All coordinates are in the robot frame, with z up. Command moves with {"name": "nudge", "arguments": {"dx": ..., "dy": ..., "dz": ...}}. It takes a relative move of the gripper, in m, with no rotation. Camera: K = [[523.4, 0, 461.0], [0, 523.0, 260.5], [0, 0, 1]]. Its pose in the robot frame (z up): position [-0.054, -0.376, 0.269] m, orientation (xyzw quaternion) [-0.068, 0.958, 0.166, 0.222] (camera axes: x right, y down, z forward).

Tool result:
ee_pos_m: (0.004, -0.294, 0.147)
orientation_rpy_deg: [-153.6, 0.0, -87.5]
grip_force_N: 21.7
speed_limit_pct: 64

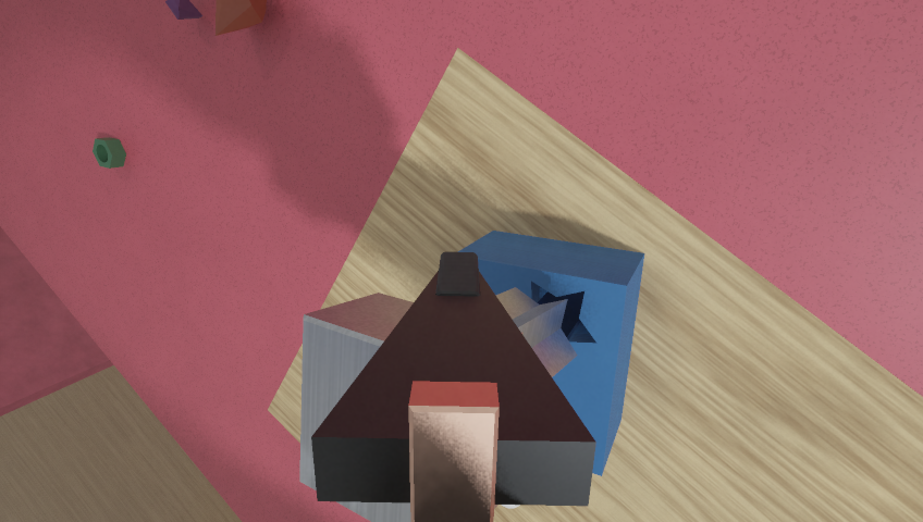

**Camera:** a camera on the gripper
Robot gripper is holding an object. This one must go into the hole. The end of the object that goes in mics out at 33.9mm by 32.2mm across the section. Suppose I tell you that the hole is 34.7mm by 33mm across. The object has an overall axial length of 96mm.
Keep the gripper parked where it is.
{"name": "nudge", "arguments": {"dx": 0.000, "dy": 0.000, "dz": 0.000}}
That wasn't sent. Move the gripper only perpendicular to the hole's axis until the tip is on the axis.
{"name": "nudge", "arguments": {"dx": -0.003, "dy": 0.000, "dz": 0.000}}
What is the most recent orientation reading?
[-153.6, 0.0, -87.5]
